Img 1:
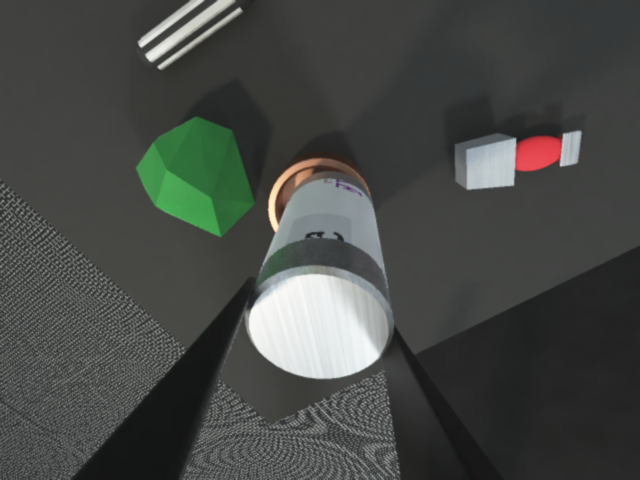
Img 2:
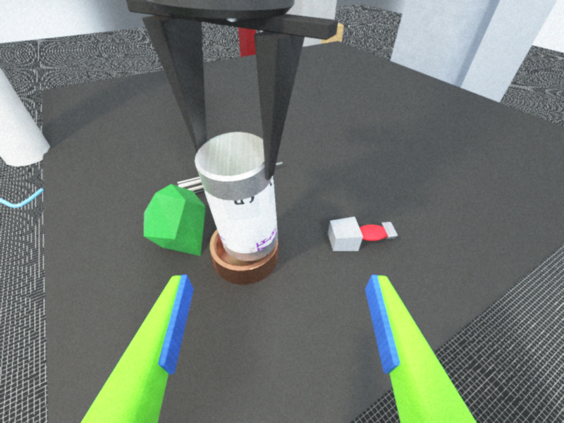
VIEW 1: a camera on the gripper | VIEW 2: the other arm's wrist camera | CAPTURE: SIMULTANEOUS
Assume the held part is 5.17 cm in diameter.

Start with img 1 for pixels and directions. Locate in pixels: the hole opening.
(320, 211)

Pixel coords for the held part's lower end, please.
(330, 211)

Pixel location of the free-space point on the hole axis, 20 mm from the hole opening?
(319, 222)

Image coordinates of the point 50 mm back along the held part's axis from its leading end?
(325, 255)

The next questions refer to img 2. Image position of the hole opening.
(243, 241)

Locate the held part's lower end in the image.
(250, 238)

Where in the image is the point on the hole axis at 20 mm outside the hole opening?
(242, 227)

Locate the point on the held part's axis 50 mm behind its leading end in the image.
(243, 202)

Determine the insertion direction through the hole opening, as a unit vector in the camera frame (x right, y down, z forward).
[-0.01, 0.71, 0.71]

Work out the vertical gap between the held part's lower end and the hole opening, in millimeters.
3.9 mm

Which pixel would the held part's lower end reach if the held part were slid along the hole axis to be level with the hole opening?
(250, 240)

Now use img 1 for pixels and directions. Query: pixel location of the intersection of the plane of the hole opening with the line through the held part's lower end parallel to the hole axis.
(330, 209)

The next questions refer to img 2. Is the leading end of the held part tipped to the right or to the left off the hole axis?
Right

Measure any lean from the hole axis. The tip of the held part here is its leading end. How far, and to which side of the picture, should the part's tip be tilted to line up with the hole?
3° to the left

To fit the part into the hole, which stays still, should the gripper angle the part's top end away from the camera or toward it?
Angle the top end 4 degrees away from the camera.

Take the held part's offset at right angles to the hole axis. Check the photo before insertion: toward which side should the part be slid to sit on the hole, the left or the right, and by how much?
The left, 6.4 mm

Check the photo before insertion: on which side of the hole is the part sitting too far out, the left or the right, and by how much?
The right, 6.4 mm

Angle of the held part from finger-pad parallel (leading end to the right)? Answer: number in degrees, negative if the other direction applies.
1
